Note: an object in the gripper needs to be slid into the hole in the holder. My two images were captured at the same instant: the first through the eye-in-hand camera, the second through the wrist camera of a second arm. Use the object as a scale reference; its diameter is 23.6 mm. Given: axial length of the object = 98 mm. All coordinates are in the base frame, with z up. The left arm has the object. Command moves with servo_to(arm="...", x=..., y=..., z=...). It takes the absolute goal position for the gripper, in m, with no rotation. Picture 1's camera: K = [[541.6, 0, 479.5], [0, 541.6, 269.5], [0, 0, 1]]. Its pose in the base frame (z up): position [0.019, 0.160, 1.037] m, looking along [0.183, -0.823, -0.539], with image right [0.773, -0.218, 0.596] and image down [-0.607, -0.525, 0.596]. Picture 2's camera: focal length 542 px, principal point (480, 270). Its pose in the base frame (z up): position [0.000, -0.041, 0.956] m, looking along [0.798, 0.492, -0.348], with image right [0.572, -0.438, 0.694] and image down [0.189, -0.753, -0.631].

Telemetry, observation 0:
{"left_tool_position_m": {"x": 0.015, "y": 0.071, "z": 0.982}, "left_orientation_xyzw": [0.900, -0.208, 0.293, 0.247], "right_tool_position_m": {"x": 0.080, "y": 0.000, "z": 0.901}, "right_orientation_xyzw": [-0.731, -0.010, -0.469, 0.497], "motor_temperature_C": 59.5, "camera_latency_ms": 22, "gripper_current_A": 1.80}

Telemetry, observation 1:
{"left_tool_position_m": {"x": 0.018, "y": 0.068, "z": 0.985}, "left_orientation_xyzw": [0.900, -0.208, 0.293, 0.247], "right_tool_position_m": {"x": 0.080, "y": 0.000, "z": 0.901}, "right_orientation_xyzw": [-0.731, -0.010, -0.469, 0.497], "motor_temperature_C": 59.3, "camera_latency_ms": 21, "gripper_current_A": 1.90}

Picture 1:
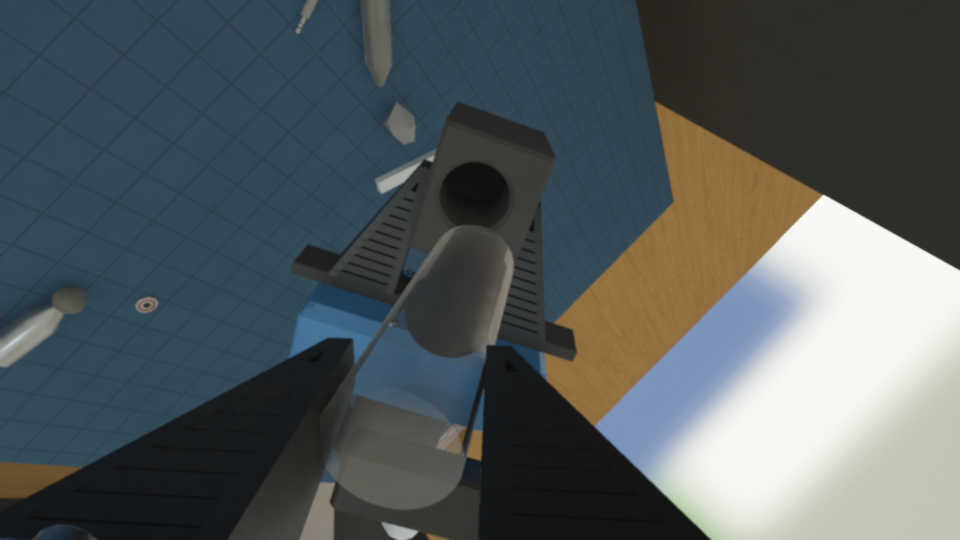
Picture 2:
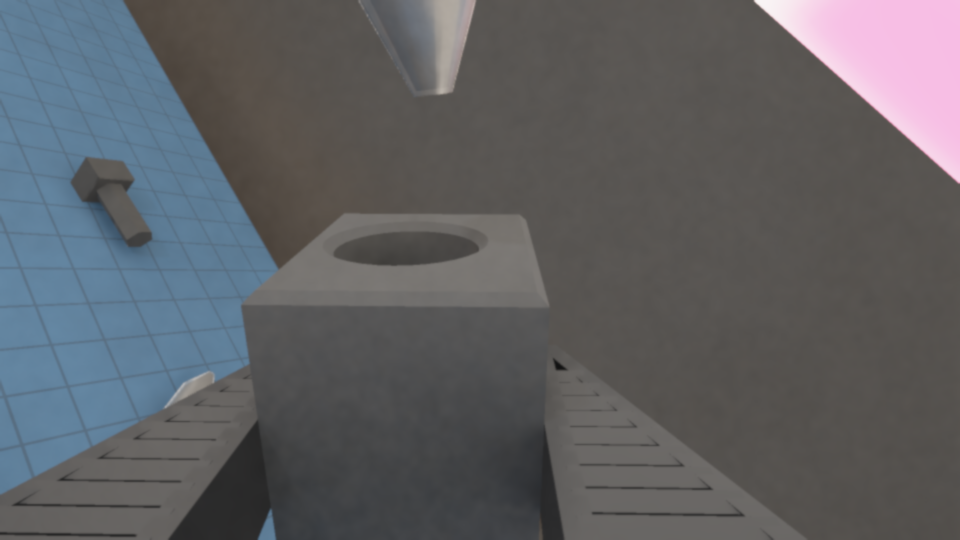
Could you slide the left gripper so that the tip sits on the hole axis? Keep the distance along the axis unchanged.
servo_to(arm="left", x=0.018, y=0.074, z=0.980)
